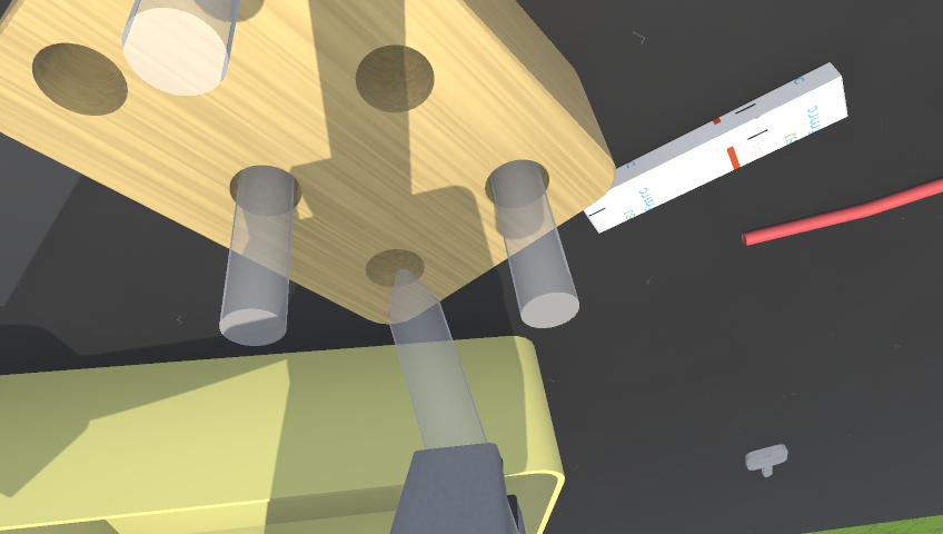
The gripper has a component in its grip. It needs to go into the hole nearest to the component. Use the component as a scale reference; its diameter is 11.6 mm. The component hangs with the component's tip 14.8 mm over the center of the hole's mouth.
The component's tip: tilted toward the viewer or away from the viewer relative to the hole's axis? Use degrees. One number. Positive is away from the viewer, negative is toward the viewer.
-5
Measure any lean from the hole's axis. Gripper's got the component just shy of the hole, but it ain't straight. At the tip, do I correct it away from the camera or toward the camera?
Away
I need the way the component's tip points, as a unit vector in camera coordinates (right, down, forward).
[-0.30, -0.78, 0.54]
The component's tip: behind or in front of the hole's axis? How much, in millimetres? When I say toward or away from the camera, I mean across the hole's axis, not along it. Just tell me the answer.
In front, 16.0 mm
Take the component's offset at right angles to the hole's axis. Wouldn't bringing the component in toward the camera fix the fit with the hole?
No
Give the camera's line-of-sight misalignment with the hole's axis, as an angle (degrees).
50°
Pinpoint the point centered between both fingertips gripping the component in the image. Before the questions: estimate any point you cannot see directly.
(471, 481)
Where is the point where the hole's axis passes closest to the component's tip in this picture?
(399, 315)
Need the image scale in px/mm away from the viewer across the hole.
2.5
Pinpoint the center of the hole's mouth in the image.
(395, 268)
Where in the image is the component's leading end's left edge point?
(395, 274)
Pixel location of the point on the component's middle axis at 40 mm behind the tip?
(454, 439)
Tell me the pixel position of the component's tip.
(402, 273)
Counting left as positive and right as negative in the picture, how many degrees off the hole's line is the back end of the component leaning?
-10°
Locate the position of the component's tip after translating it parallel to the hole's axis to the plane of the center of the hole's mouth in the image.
(398, 225)
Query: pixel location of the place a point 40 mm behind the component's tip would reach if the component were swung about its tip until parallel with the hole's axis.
(416, 439)
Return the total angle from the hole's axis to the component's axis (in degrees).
11°
